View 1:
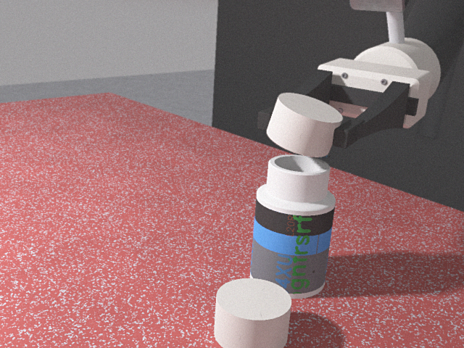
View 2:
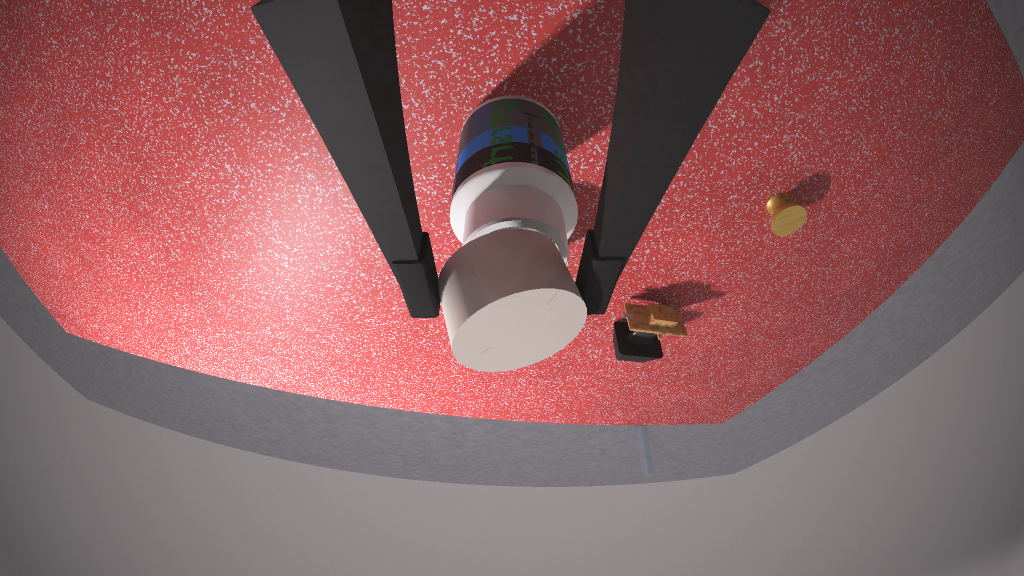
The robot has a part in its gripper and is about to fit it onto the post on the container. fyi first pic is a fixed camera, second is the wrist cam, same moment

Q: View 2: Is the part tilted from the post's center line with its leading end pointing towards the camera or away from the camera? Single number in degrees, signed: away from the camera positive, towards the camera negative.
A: 0

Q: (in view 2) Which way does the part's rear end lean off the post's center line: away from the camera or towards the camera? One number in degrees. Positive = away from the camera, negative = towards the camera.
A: 0

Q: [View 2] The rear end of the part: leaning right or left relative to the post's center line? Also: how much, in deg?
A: right, 15°

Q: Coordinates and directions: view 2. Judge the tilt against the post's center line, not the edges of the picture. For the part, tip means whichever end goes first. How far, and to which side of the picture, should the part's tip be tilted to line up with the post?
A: 15° to the right

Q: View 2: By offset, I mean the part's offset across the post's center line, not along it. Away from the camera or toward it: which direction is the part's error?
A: Toward the camera.

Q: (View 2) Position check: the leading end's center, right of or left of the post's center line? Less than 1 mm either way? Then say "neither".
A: left

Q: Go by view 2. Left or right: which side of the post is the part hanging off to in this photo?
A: left

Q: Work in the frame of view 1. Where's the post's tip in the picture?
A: [299, 163]

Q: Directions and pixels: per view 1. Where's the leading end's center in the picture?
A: [297, 140]

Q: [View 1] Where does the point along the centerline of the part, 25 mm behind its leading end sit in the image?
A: [310, 107]

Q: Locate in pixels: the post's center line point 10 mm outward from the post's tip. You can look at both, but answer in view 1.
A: [301, 149]

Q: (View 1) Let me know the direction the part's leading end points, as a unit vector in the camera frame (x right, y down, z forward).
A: [-0.28, 0.85, 0.45]

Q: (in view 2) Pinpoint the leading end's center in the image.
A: [500, 276]

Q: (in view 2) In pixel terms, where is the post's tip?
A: [515, 259]

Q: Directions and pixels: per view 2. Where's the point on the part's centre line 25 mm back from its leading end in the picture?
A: [520, 333]

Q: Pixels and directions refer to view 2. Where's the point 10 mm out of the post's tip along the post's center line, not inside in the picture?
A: [516, 279]

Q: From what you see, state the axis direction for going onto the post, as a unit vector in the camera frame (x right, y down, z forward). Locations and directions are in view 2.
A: [-0.02, -0.77, 0.63]

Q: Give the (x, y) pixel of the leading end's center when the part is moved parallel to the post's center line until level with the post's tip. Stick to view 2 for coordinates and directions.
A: [500, 248]

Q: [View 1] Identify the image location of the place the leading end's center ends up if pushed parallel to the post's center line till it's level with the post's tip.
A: [295, 159]

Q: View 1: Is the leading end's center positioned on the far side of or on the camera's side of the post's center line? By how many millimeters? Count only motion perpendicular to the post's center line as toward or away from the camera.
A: far side, 7.9 mm

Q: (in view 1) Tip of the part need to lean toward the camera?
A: Yes
